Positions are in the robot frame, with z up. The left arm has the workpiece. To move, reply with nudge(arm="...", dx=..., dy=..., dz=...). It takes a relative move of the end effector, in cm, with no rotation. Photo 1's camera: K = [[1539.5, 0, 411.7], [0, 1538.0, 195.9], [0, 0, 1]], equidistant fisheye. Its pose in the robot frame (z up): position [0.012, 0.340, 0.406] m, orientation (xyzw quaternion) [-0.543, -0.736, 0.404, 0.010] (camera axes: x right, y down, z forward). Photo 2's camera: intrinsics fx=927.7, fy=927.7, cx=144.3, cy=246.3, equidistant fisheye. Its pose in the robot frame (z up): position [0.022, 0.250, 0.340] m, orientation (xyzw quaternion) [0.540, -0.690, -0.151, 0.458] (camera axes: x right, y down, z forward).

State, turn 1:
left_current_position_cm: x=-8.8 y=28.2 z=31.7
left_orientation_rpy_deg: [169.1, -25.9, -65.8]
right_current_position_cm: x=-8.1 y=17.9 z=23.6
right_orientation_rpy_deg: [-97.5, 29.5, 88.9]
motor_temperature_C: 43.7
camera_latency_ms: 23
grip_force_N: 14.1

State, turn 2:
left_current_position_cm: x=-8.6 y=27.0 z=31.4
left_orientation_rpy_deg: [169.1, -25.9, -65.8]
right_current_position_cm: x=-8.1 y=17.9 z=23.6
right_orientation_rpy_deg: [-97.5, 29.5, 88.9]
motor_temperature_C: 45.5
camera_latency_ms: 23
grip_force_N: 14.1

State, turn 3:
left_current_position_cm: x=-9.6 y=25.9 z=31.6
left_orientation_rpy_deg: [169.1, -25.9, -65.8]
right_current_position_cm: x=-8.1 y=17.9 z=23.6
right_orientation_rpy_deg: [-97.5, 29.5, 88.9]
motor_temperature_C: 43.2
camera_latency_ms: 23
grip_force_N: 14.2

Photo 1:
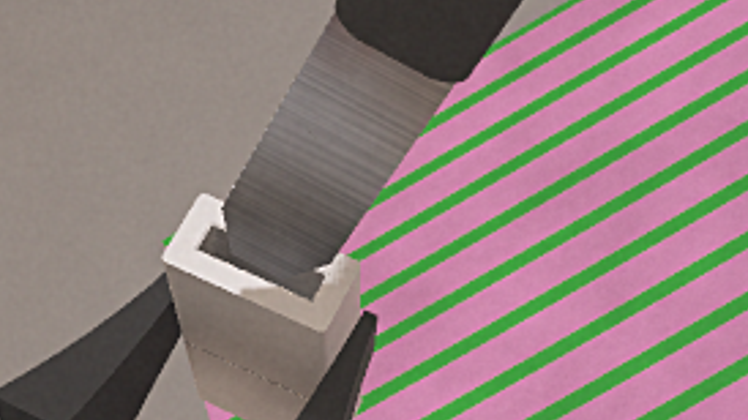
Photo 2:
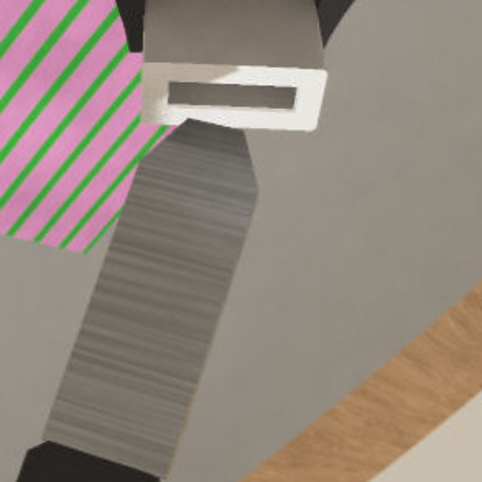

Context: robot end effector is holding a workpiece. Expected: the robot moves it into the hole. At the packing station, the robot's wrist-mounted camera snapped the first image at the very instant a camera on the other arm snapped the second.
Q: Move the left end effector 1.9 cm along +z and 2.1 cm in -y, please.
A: nudge(arm="left", dx=0.0, dy=-2.1, dz=1.9)

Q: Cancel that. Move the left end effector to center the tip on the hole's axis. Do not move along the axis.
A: nudge(arm="left", dx=-0.6, dy=-0.3, dz=0.1)
